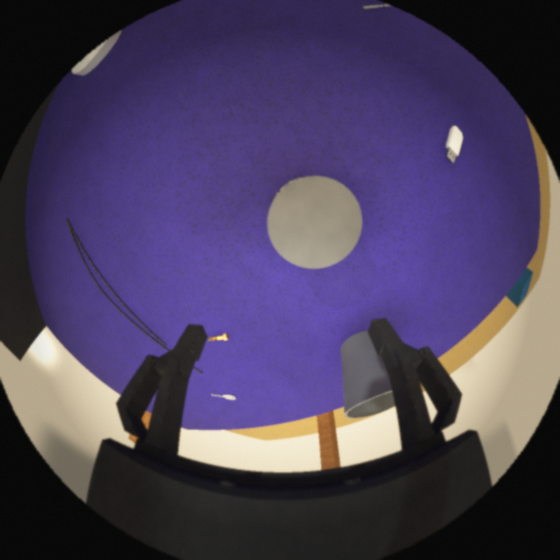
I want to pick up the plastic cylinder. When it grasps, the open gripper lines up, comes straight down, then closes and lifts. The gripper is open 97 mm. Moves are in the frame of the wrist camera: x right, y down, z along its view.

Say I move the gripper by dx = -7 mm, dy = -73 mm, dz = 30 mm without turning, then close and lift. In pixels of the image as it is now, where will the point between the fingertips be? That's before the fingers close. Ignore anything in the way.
(276, 219)

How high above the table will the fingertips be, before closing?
22 mm

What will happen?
A finger hits the plastic cylinder on the way in.
